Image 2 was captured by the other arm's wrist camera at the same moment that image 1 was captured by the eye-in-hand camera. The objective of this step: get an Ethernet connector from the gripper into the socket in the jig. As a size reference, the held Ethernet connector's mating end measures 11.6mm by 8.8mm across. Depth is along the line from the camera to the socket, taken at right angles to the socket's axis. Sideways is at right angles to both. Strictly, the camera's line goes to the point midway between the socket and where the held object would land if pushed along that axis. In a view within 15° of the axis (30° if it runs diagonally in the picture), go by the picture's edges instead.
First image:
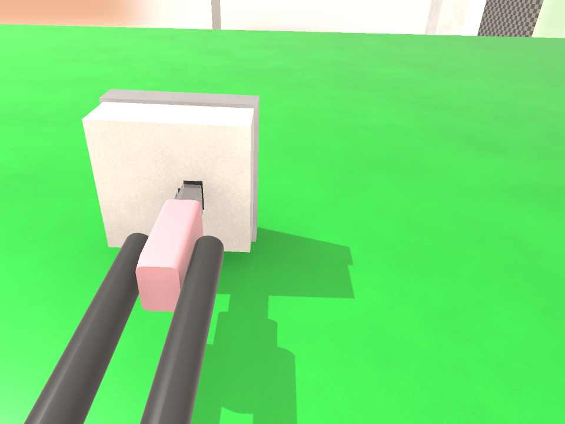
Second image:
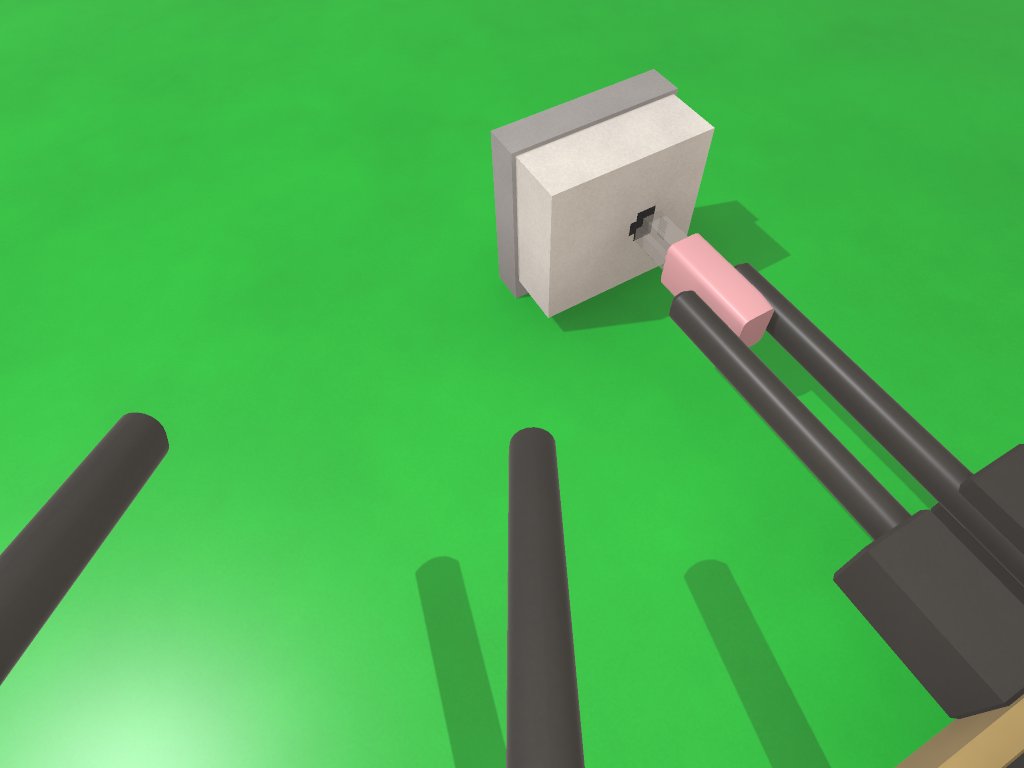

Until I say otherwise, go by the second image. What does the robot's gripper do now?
It's lined up and straight, so push it straight in.
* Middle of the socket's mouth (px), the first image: (193, 195)
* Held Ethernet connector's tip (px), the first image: (193, 198)
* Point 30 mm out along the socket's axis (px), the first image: (176, 242)
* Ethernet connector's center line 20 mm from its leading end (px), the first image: (181, 229)
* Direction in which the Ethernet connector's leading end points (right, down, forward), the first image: [0.00, -0.52, 0.85]
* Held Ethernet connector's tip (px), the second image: (649, 227)
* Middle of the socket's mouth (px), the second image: (644, 223)
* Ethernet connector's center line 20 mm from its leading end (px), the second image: (688, 267)
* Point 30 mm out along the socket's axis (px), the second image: (704, 284)
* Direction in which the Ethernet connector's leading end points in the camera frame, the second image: [-0.50, -0.72, 0.49]
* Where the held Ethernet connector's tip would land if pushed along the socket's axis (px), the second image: (644, 223)
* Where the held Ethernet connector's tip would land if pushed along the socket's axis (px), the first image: (194, 195)
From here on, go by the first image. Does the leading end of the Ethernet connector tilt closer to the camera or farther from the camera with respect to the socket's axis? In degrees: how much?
0°
